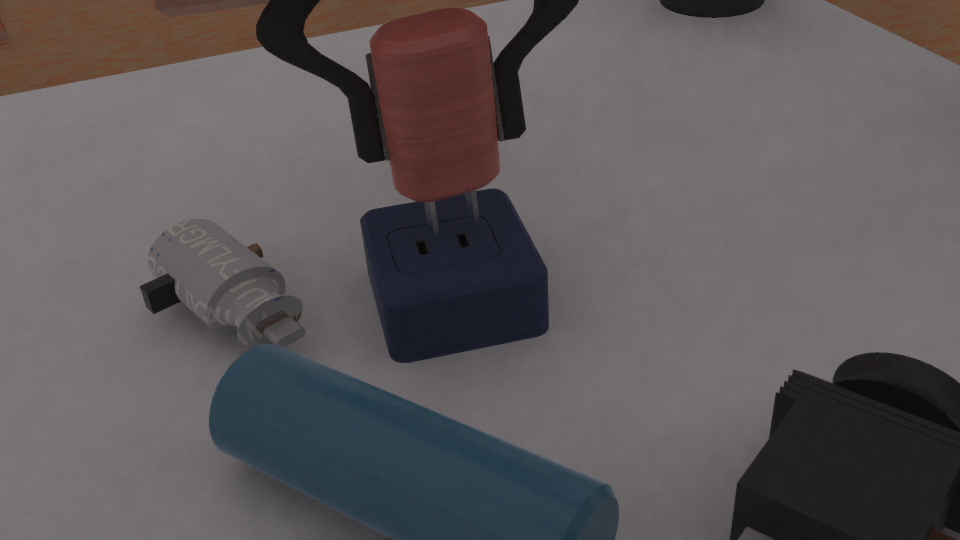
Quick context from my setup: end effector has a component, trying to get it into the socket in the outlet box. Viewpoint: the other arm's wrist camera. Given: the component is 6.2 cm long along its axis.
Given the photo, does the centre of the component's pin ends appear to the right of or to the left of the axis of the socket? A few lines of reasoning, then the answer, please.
Tip at (453, 225), socket at (442, 243)
Gap along the axis ≈ 7.5 mm
Pushed straight in, it lands at (455, 246)
Its miss has a component of 12.4 px to the right
Scale that way ≈ 3.32 px/mm
Offset = 12.4 / 3.32 = 3.7 mm
So: right
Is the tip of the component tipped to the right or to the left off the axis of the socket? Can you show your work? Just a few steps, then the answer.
Tip at (453, 225)
50 mm back along its center line: (433, 69)
If it were straight, that would be at (439, 66)
The difference has a component of 6.5 px to the left
At about 3.76 px/mm, that's 6.5 / 3.76 = 1.7 mm
Its top leans asin(1.7 / 50) = 2° that way, so its tip points to the right
So: right
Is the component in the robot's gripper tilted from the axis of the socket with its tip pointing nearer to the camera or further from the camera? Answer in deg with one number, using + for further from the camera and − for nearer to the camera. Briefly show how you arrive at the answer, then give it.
Tip at (453, 225)
50 mm back along its center line: (433, 69)
If it were straight, that would be at (439, 66)
The difference has a component of 1.5 px nearer to the camera
At about 1.49 px/mm, that's 1.5 / 1.49 = 1.0 mm
Its top leans asin(1.0 / 50) = 1° that way, so its tip points further from the camera
So: 1
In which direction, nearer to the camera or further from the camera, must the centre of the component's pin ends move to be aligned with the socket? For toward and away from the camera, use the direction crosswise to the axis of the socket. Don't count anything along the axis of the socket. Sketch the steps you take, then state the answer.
Tip at (453, 225), socket at (442, 243)
Gap along the axis ≈ 7.5 mm
Pushed straight in, it lands at (455, 246)
Its miss has a component of 4.3 px nearer to the camera
Scale that way ≈ 1.81 px/mm
Offset = 4.3 / 1.81 = 2.4 mm
So: further
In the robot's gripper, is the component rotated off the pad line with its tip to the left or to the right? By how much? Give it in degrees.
2° right
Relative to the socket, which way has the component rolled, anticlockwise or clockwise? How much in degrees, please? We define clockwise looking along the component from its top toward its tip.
8° anticlockwise
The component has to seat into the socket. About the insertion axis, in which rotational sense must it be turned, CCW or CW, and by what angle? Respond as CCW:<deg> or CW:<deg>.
CW:8
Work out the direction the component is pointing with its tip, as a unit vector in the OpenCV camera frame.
[0.09, 0.80, 0.59]
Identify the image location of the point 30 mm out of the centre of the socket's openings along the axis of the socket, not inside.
(434, 155)
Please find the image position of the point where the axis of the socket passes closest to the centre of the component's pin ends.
(440, 222)
